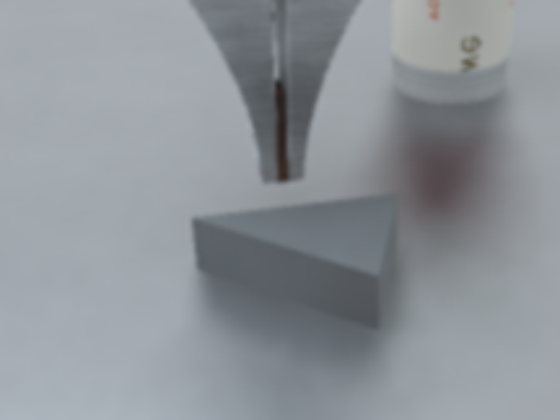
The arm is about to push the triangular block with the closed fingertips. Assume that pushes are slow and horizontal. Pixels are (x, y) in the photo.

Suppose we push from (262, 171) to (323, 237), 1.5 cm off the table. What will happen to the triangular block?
It slides along with almost no turn.
